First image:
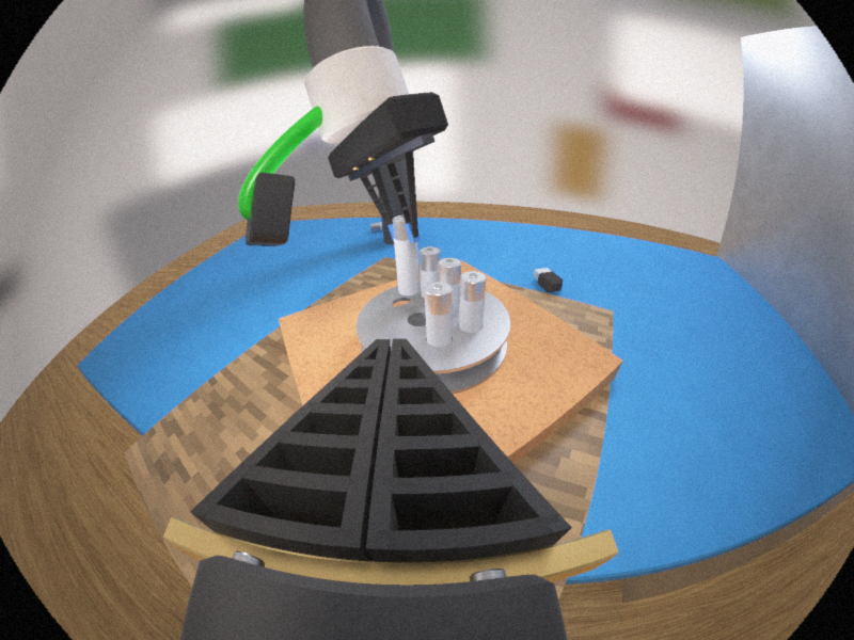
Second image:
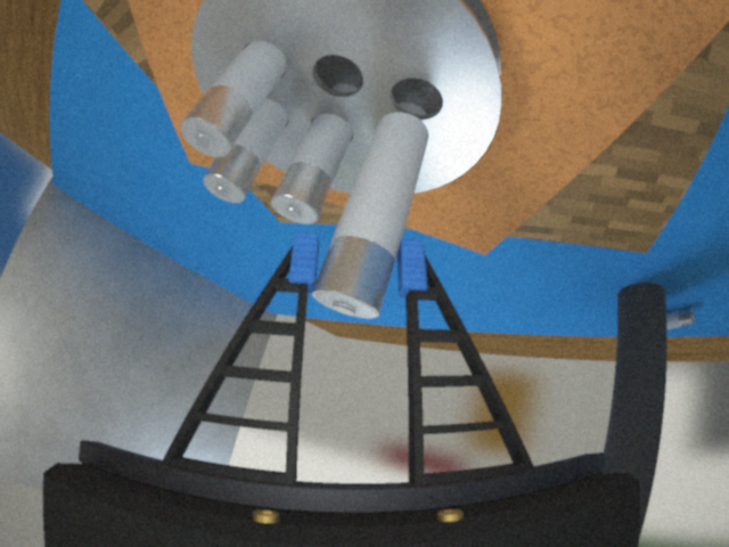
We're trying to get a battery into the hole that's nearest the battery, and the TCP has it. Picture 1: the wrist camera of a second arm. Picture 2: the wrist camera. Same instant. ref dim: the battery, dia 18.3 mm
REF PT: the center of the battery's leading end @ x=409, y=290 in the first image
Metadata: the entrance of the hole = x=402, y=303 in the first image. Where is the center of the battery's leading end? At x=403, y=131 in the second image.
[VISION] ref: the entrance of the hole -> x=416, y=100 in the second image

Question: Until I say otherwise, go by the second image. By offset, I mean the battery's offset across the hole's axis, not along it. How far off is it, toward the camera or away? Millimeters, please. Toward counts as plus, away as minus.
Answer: -7 mm

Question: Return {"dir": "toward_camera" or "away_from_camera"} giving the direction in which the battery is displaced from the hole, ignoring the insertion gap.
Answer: {"dir": "away_from_camera"}

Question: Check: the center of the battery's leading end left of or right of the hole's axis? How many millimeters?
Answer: left, 1 mm

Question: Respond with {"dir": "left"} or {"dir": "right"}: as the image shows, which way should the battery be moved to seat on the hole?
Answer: {"dir": "right"}

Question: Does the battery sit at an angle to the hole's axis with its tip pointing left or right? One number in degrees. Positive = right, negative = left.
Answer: 1
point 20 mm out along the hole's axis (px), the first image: x=400, y=283
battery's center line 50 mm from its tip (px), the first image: x=405, y=236
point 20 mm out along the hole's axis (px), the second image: x=405, y=136
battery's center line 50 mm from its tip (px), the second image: x=361, y=255
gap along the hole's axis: 11 mm
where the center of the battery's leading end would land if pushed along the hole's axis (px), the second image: x=409, y=112
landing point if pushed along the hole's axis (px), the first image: x=409, y=301
